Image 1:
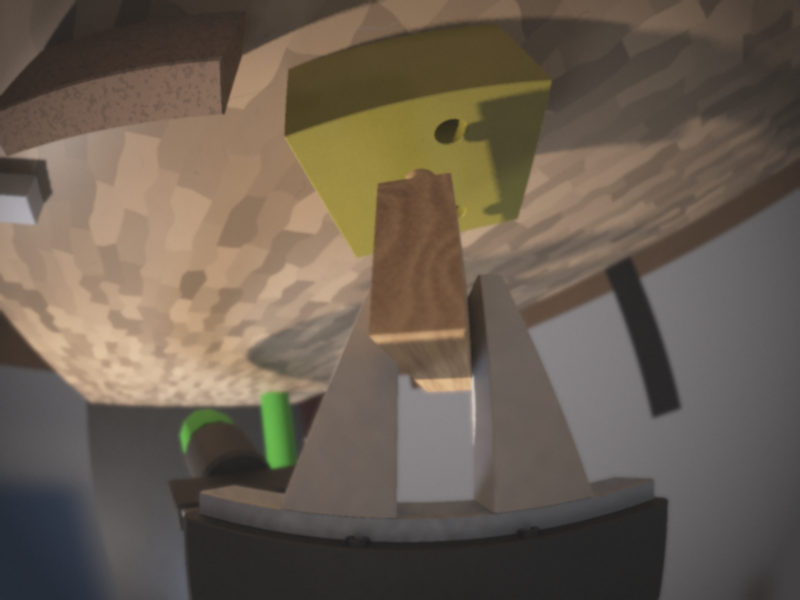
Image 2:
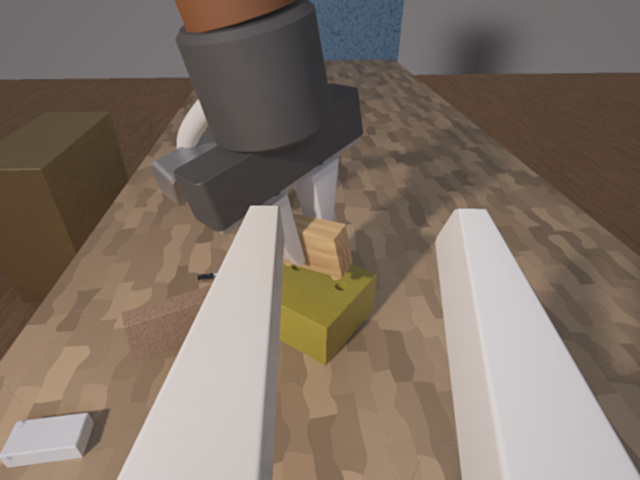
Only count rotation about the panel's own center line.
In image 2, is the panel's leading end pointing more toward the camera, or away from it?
Away
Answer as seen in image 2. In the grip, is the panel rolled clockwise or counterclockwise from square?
Counterclockwise
